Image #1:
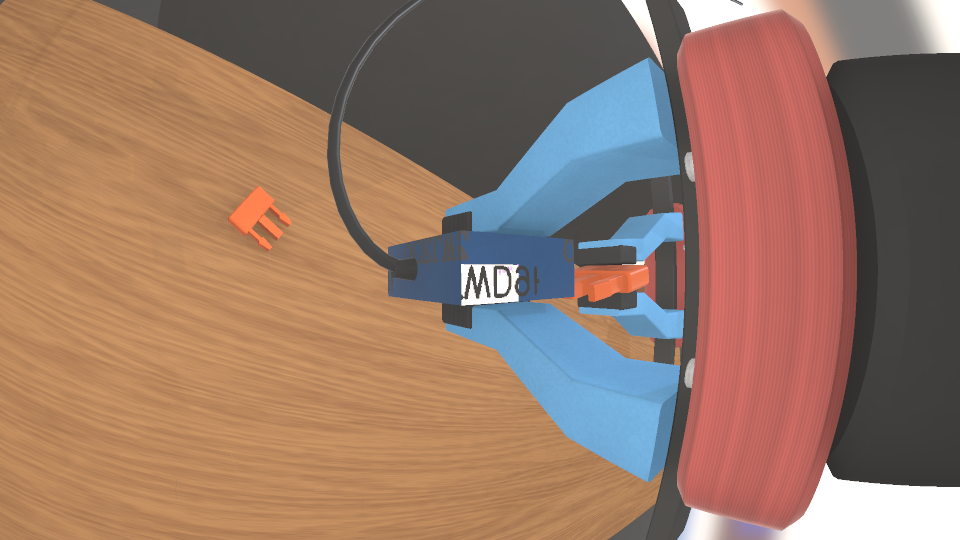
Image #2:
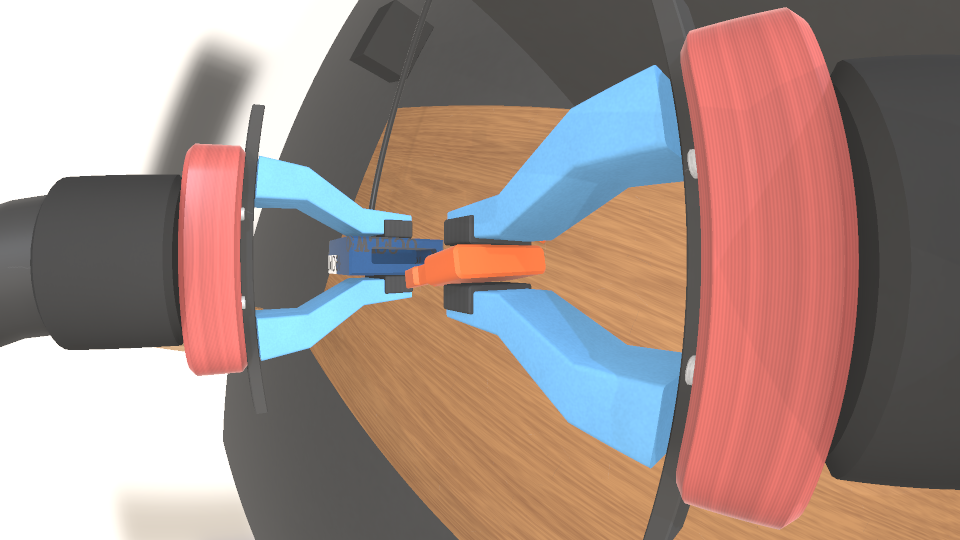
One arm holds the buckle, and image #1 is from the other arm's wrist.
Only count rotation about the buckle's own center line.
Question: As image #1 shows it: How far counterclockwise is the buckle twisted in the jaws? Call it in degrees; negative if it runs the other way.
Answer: -2
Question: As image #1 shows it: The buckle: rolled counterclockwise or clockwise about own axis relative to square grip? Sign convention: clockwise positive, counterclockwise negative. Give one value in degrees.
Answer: 2
